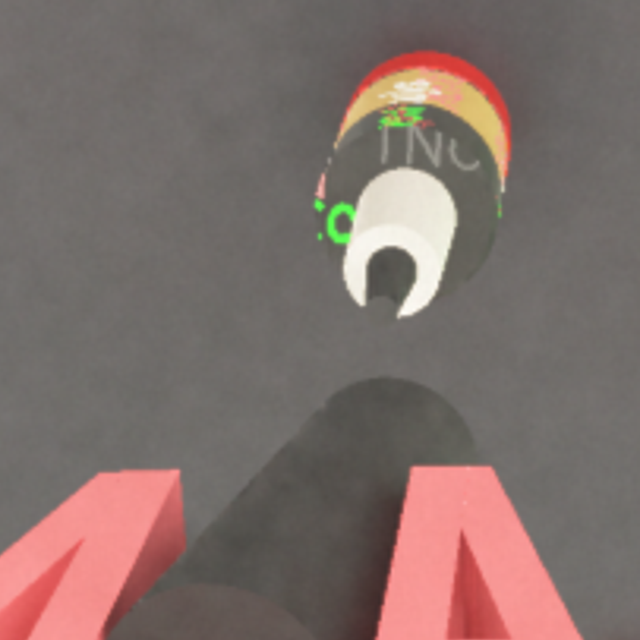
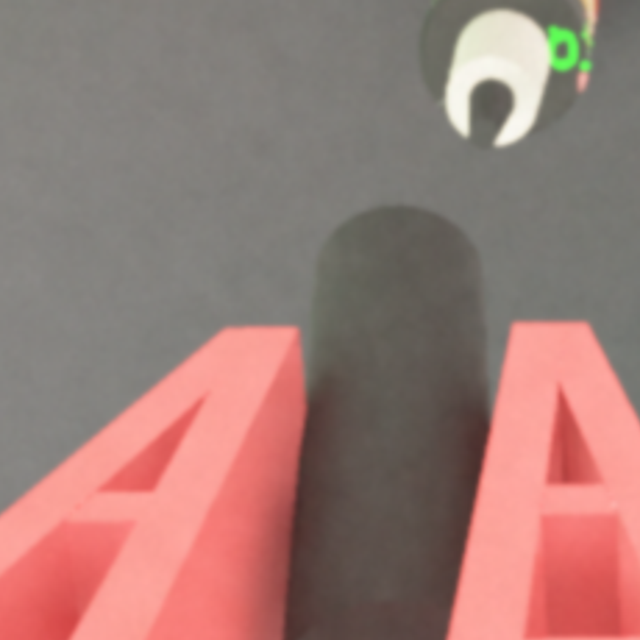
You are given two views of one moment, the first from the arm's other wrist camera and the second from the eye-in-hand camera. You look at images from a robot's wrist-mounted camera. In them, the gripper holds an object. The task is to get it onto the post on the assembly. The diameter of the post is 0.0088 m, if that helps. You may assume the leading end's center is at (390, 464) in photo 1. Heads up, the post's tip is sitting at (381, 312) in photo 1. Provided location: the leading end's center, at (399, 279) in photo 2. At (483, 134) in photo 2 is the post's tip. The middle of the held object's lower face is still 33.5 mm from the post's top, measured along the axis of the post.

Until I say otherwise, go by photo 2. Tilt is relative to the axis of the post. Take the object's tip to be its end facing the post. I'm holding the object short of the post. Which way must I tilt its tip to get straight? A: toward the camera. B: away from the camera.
B
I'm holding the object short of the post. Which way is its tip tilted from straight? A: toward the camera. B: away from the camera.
A
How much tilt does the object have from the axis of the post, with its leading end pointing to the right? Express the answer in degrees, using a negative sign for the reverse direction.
-7.4
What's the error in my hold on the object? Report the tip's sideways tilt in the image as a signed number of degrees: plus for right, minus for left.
-7.4°
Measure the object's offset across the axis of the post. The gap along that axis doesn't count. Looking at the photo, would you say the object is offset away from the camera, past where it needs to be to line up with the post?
Yes
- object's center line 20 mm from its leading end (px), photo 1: (328, 549)
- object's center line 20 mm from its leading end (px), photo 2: (396, 429)
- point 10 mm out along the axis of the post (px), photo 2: (474, 169)
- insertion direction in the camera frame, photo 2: [-0.02, -0.40, 0.92]
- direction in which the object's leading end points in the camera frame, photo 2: [-0.11, -0.52, 0.85]
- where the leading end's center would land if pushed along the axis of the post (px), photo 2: (442, 143)
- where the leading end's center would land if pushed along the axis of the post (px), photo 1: (424, 303)
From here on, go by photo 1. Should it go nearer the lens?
No
